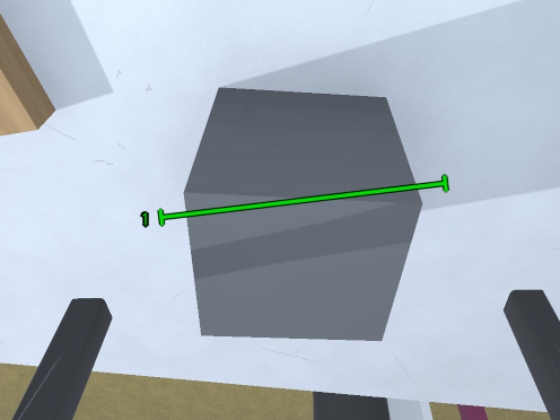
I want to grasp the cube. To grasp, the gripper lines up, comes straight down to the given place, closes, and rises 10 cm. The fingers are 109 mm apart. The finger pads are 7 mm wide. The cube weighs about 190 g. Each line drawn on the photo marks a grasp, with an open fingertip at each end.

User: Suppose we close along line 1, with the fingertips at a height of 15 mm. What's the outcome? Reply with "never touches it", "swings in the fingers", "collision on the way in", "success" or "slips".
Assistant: success
